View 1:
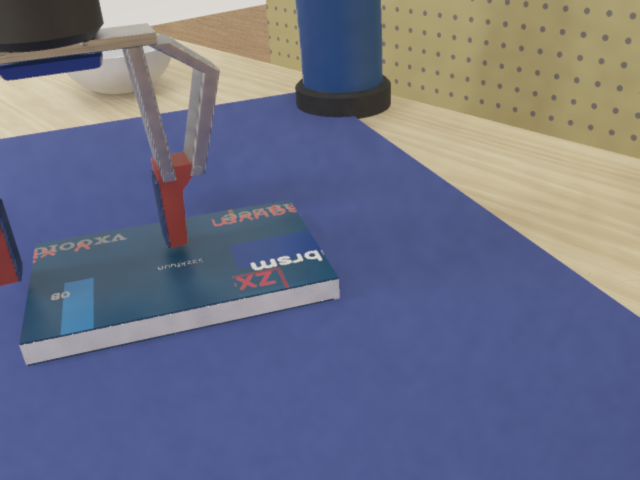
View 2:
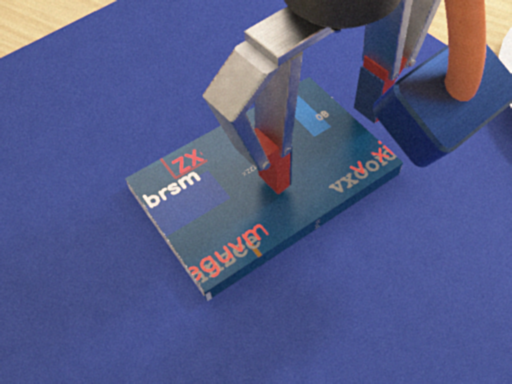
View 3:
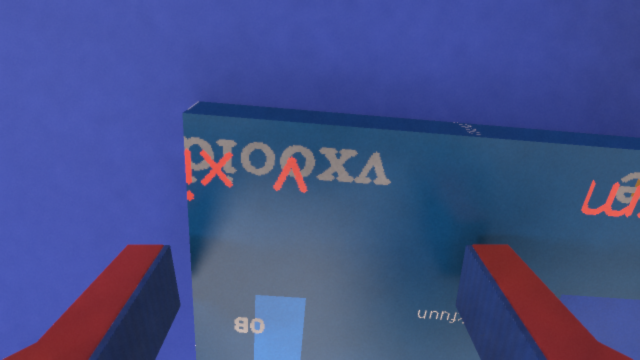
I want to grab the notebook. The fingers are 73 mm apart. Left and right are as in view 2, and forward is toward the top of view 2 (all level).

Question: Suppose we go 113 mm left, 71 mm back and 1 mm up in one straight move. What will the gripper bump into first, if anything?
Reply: Nothing
